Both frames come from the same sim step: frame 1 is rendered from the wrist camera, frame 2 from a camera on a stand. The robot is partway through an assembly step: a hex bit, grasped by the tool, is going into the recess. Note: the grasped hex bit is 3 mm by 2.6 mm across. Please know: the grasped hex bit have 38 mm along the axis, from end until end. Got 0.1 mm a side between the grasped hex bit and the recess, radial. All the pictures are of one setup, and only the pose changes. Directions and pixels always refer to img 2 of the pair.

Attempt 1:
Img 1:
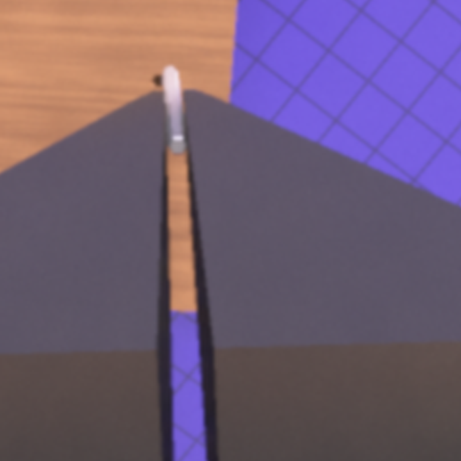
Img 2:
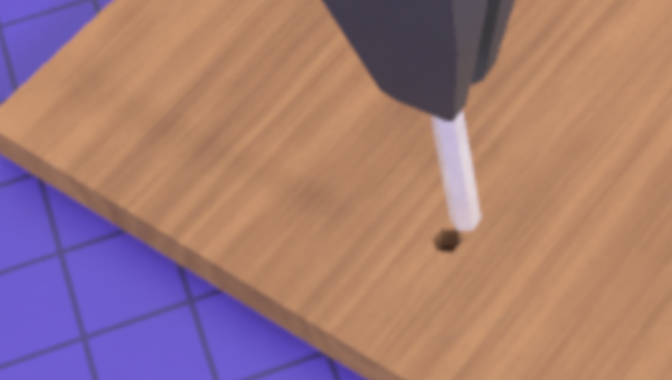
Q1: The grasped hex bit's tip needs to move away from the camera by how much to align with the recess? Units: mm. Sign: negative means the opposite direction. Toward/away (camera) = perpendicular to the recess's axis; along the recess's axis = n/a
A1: 4.6

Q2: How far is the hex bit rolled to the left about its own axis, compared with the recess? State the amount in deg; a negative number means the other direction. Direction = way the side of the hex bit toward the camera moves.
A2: -6

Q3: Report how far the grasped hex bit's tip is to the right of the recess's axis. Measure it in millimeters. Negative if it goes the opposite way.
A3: 2.2

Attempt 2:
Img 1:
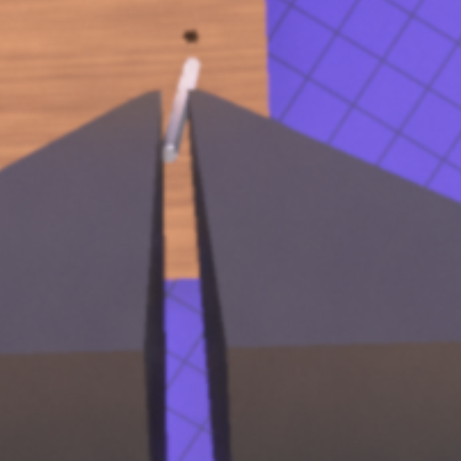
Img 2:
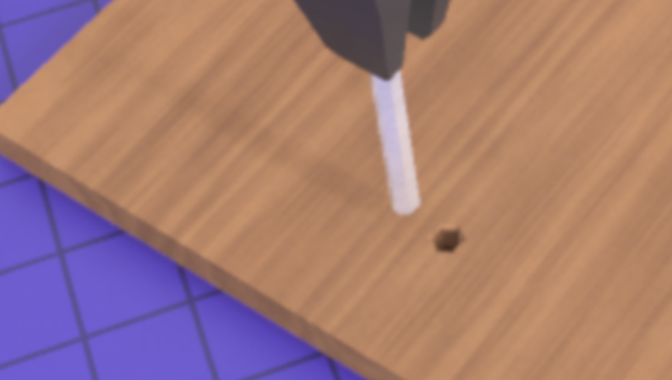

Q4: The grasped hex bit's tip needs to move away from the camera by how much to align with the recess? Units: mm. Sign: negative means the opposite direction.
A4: -3.4

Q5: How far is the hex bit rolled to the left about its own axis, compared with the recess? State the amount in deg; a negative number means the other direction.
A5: 0

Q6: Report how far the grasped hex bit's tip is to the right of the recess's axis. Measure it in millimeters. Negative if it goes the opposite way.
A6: -3.6

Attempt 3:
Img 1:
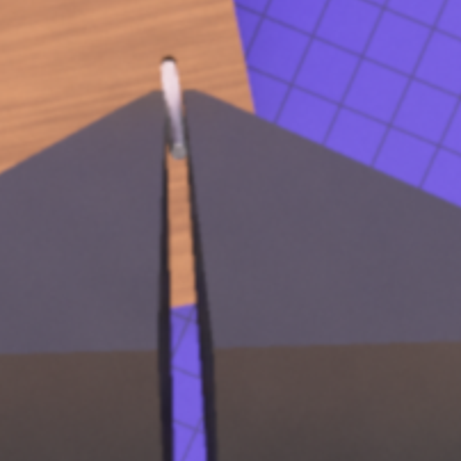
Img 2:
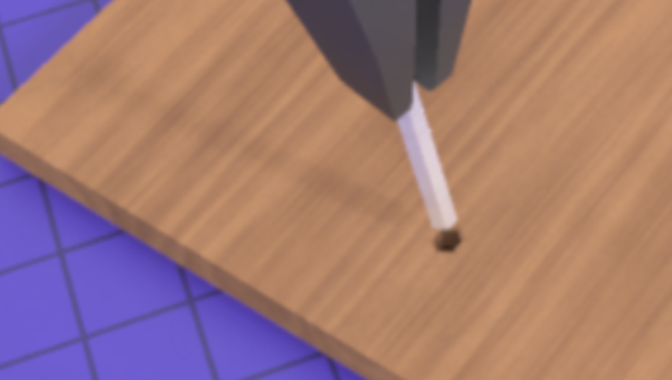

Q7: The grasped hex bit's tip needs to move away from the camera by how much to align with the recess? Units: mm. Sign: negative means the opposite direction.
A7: 0.0

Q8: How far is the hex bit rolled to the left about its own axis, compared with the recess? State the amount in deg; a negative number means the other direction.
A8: 10

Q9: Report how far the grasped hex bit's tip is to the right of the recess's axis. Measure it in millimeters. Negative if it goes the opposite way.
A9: 0.0

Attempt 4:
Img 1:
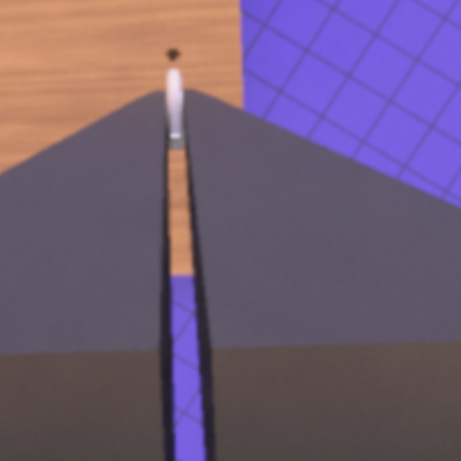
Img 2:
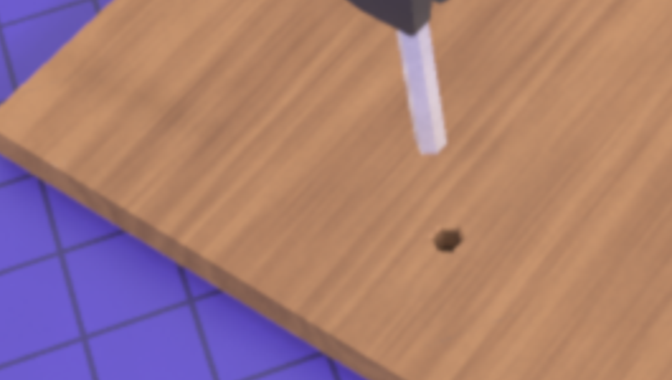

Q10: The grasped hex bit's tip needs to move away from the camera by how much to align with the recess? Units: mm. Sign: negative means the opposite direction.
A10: 0.0

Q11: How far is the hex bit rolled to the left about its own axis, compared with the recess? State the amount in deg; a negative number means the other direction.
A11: 0

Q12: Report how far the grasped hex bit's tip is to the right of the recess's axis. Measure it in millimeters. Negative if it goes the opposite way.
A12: 0.0

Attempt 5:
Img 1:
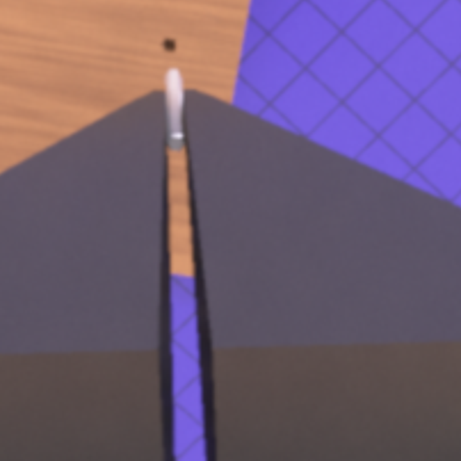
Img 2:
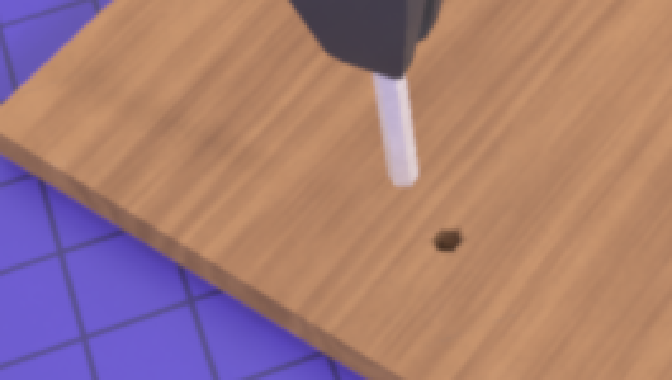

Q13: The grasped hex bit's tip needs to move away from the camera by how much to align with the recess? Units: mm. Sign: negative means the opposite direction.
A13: -1.2

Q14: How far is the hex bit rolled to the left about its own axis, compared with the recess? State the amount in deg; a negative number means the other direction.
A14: -6

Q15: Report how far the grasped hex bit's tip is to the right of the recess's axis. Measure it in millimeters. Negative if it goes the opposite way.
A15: -3.2

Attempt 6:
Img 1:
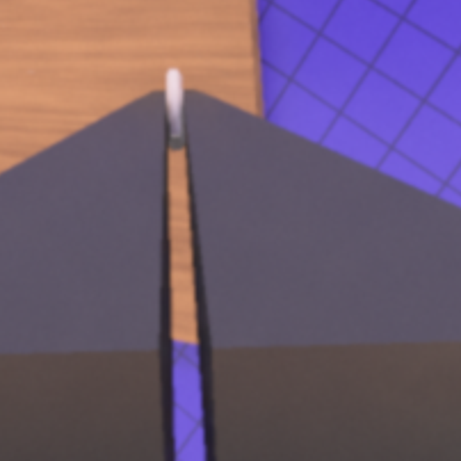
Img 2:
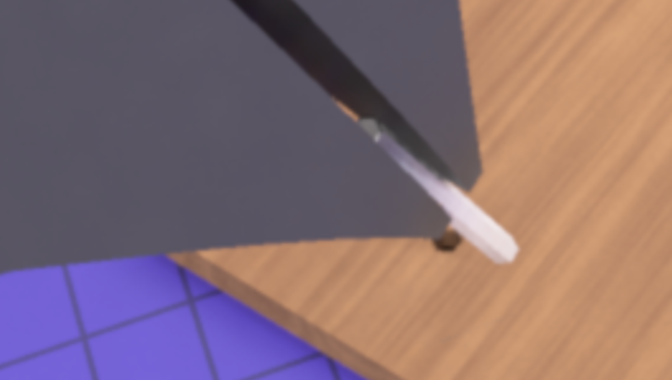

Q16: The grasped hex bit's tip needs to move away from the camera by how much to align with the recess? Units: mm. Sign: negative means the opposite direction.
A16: 4.5

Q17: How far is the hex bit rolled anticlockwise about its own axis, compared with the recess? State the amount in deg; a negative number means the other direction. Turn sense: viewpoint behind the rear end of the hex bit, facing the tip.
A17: 1

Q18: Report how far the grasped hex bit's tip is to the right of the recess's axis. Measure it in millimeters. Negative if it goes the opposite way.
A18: 5.7
